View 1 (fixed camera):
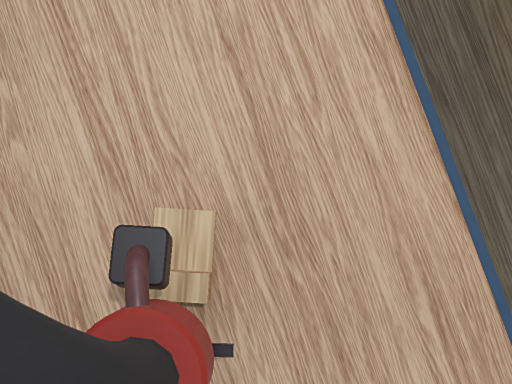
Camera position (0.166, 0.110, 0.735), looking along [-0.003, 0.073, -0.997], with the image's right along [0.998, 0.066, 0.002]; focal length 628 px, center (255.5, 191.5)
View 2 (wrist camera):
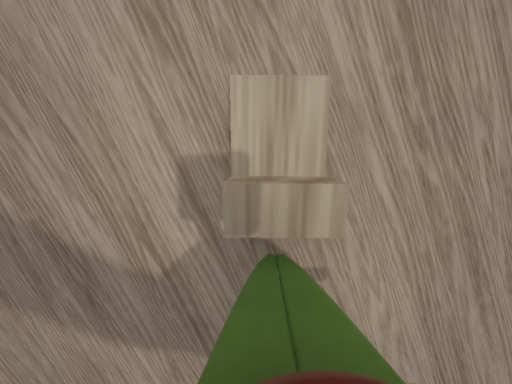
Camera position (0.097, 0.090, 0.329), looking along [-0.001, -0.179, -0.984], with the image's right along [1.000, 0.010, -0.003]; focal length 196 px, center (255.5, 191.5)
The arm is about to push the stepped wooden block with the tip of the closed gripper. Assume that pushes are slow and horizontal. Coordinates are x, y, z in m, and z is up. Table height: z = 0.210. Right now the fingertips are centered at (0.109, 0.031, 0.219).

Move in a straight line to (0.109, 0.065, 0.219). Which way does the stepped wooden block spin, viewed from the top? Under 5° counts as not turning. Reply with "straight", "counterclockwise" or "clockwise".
straight

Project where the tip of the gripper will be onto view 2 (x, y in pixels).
(276, 200)

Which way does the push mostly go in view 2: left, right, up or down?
up

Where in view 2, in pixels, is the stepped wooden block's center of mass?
(278, 167)
